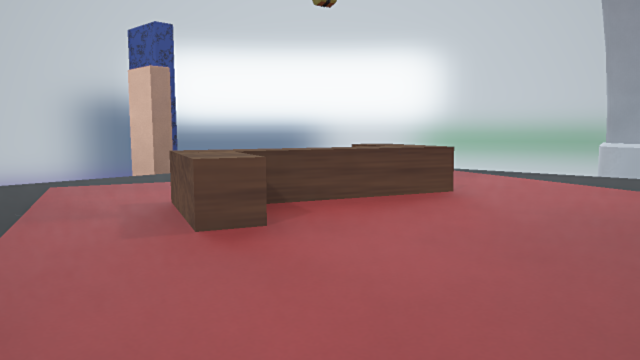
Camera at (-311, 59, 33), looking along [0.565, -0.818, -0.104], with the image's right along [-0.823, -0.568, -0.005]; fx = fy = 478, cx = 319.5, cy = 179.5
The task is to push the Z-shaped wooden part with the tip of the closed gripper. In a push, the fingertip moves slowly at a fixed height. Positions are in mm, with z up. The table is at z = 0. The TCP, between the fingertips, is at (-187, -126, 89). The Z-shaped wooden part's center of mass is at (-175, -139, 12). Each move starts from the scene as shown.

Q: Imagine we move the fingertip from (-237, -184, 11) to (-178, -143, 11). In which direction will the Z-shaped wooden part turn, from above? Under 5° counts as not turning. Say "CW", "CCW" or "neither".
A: CCW

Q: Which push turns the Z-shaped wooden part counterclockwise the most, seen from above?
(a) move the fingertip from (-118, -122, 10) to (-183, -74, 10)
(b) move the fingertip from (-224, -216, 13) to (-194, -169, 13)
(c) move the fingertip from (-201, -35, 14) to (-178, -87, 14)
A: (a)

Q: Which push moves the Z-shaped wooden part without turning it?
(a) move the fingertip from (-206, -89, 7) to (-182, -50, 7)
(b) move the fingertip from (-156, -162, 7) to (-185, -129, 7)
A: (b)

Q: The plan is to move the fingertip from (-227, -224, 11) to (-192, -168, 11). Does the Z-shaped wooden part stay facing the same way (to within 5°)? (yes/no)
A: yes

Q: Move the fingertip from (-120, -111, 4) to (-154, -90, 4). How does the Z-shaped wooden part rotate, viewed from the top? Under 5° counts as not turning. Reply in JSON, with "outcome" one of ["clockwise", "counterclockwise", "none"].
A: {"outcome": "counterclockwise"}

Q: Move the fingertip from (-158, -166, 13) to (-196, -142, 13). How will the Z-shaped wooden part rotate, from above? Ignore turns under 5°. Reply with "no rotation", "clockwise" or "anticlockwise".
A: clockwise

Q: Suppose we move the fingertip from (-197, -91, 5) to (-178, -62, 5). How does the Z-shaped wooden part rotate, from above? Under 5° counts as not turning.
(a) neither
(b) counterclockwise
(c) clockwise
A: c

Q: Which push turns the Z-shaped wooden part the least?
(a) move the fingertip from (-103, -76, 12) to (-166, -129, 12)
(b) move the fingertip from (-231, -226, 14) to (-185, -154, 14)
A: (b)
